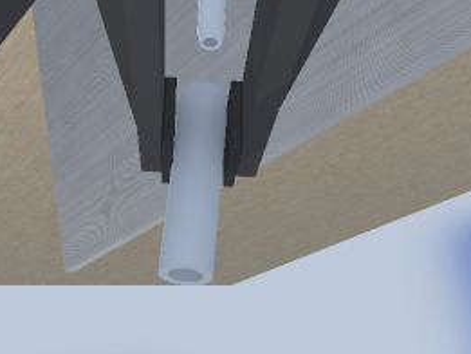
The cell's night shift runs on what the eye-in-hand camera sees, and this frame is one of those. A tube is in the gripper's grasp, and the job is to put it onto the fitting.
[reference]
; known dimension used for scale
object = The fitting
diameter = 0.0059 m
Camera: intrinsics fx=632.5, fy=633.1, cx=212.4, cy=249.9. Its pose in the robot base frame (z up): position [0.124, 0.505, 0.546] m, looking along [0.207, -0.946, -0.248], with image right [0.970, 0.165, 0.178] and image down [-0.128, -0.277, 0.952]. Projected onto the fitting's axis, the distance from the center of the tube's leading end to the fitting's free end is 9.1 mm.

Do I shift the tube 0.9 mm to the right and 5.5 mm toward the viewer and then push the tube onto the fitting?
Not yet. Swing the tube's rear end 4° to the right and 3° away from the viewer, pivoting on its leading end. Then make that move, and guide it straight on.
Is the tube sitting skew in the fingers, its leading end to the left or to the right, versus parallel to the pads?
Right
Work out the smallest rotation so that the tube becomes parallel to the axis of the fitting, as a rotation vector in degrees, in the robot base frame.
[3, 4, 0]
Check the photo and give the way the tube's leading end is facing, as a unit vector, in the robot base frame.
[0.28, -0.13, -0.95]
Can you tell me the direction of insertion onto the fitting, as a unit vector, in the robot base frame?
[0.21, -0.08, -0.97]
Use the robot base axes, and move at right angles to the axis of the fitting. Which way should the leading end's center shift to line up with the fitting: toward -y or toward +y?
+y
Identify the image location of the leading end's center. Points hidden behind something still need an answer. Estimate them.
[204, 96]
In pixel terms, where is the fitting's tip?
[210, 42]
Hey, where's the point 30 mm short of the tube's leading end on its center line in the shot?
[190, 227]
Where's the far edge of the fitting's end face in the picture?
[210, 50]
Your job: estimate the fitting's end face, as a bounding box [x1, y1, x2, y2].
[199, 34, 221, 50]
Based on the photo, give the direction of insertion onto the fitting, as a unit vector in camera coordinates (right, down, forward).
[0.02, -0.93, 0.36]
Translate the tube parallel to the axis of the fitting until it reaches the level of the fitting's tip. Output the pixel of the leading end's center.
[205, 60]
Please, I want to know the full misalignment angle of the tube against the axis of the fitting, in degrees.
5°
